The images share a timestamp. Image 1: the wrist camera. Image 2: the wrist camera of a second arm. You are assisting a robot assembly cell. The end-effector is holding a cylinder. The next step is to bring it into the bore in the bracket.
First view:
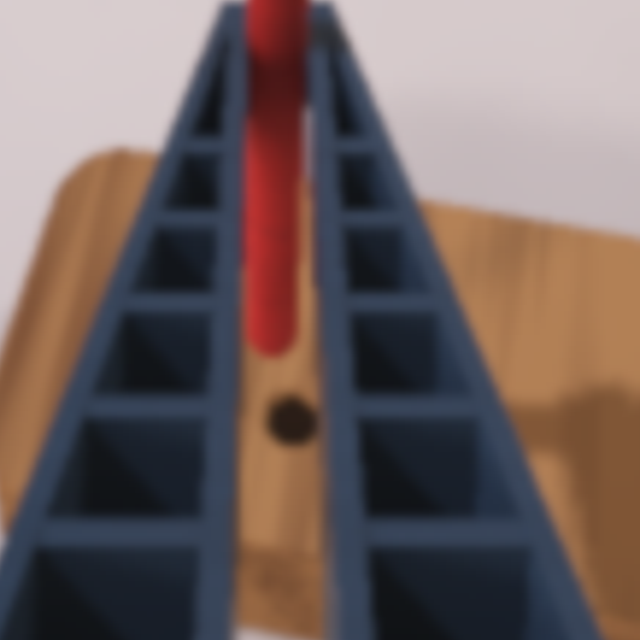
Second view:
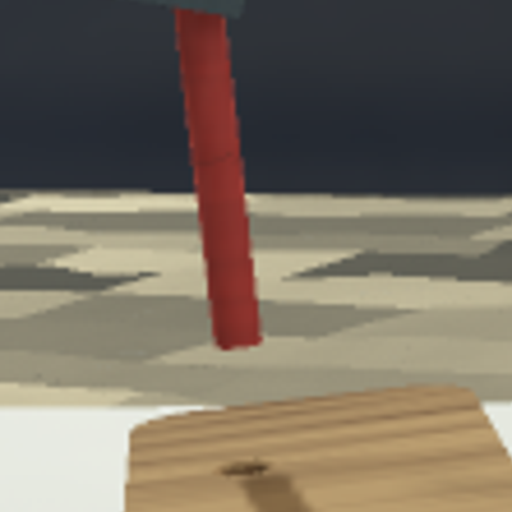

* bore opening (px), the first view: (293, 417)
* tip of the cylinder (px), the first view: (272, 332)
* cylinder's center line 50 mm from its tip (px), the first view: (278, 49)
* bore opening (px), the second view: (244, 468)
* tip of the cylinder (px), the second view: (238, 344)
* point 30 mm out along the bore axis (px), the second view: (216, 232)
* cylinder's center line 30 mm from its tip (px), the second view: (210, 104)
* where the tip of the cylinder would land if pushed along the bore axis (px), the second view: (252, 461)
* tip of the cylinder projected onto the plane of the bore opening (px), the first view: (272, 403)
